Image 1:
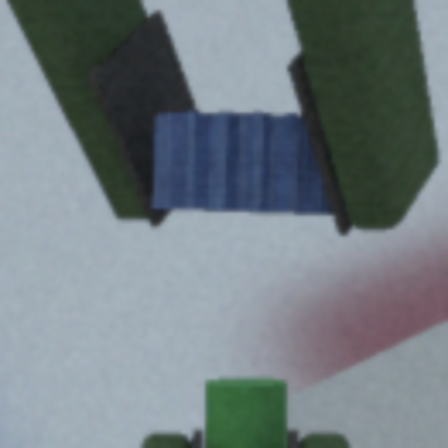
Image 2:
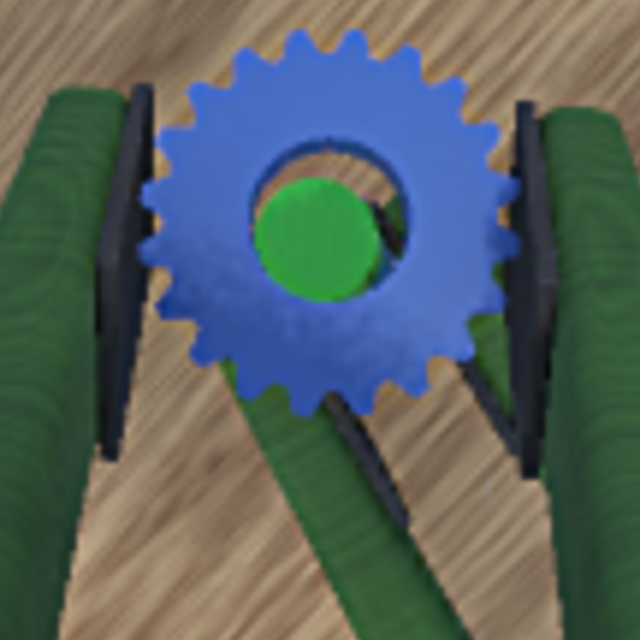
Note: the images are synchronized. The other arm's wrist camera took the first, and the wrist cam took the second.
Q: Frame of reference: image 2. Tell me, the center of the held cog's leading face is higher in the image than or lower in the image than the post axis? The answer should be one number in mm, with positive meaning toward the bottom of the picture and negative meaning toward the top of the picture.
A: 0.2
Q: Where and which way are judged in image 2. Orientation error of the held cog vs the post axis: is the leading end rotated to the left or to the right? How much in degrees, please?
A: Left, 2 deg
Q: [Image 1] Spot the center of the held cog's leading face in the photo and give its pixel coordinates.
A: [259, 212]
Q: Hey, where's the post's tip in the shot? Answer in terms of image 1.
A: [245, 382]
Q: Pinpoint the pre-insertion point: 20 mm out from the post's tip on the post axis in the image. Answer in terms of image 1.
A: [245, 239]
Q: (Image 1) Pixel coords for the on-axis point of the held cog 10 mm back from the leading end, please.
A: [261, 139]
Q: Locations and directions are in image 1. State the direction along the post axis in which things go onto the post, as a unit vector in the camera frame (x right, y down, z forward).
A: [0.00, 1.00, 0.07]
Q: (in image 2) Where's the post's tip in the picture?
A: [315, 240]
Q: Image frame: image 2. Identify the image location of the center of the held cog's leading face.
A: [329, 228]
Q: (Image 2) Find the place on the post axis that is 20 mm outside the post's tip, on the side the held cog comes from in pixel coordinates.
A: [304, 228]
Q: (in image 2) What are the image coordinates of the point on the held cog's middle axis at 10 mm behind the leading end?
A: [329, 221]
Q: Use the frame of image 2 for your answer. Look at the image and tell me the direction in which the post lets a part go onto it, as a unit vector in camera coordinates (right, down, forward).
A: [0.04, 0.19, 0.98]
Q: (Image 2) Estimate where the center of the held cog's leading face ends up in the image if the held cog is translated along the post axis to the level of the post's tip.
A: [339, 242]
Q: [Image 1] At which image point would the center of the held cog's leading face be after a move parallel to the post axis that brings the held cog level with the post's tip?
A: [258, 383]
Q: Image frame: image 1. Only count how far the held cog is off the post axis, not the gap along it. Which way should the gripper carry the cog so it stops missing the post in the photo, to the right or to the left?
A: It should carry it to the left.
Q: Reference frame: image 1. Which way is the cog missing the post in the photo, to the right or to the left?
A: It's missing it to the right.
